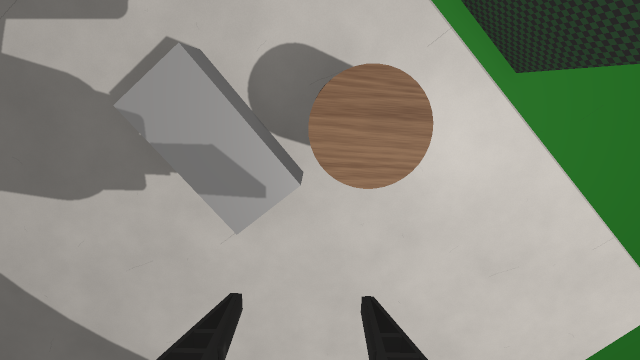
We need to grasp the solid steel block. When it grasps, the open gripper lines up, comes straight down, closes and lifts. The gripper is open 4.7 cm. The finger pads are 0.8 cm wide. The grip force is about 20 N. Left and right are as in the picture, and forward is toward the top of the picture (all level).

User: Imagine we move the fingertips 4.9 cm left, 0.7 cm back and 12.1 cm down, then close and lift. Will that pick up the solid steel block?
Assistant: No

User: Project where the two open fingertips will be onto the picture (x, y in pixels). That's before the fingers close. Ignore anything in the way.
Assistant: [216, 208] and [277, 209]
